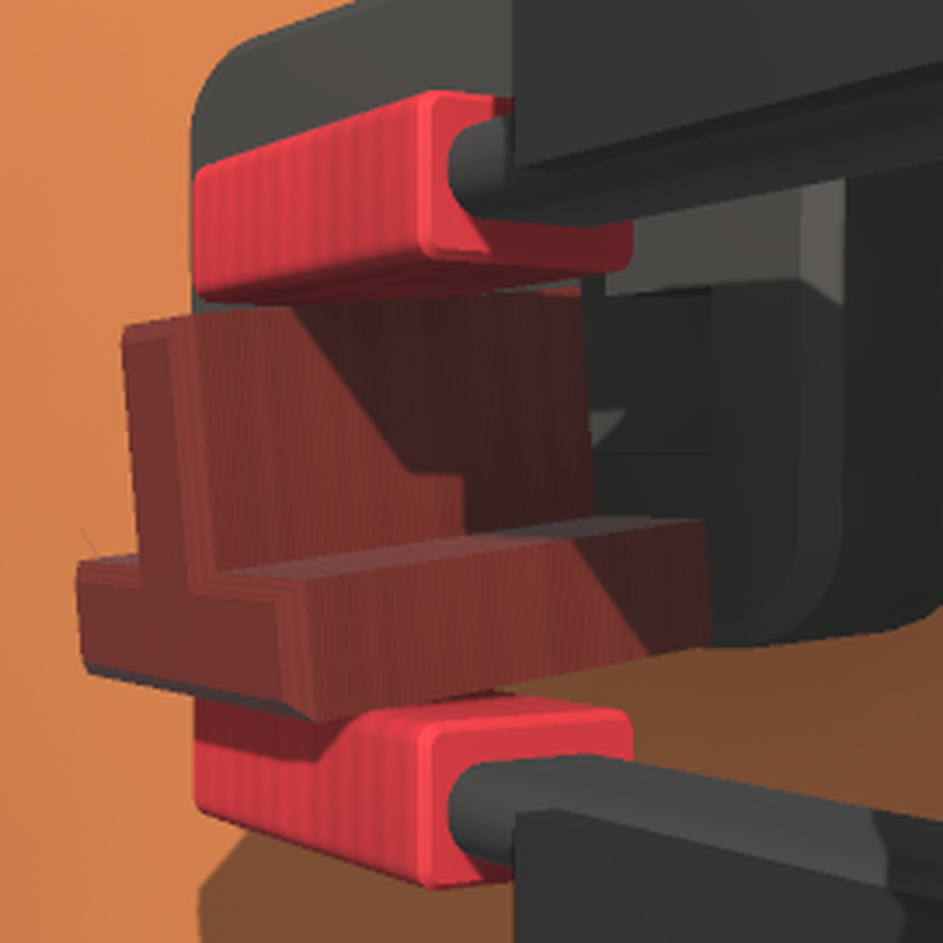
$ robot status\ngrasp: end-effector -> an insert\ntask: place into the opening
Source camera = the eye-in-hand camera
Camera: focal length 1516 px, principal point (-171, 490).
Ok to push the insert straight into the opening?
No. Swing the insert's back end 4 degrees up in the image and 2 degrees toward the camera, pivoting on its leading end. Shift the insert 13.3 mm up in the image and 5.6 mm away from the camera. Then slide it straight in.
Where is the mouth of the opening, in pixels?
(540, 273)
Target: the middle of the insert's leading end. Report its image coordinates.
(559, 460)
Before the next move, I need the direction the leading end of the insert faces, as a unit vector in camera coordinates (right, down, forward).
[0.92, -0.10, 0.38]
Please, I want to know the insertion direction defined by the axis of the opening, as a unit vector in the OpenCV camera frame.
[0.91, -0.04, 0.42]
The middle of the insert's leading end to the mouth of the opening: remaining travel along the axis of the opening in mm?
4.2 mm
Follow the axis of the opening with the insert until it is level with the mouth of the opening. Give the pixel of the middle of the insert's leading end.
(601, 458)
